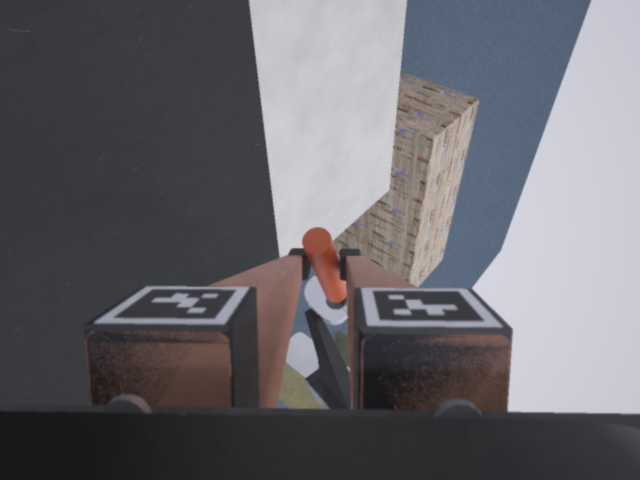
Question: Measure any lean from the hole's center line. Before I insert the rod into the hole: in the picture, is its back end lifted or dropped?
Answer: Lifted
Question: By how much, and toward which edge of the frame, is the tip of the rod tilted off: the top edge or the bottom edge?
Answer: 12° toward the bottom edge
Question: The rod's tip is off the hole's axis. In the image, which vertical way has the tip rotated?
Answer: Down
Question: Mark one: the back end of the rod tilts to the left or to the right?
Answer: left
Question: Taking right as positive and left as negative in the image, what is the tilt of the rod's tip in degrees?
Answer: 7°
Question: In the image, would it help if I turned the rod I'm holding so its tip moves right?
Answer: No
